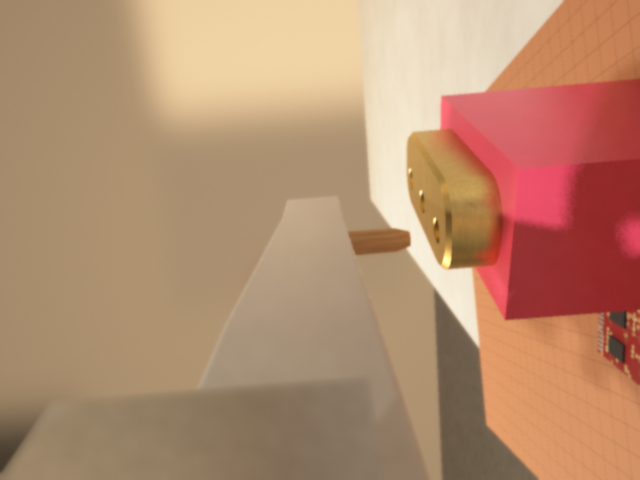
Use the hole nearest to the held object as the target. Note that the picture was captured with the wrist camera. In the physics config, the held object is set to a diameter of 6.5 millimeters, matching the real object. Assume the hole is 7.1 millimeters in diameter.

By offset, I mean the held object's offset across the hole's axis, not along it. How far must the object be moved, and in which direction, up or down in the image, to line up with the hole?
1.4 mm up
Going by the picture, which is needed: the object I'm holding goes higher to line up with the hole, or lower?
higher
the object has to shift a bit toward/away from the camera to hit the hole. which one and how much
away, 3.4 mm
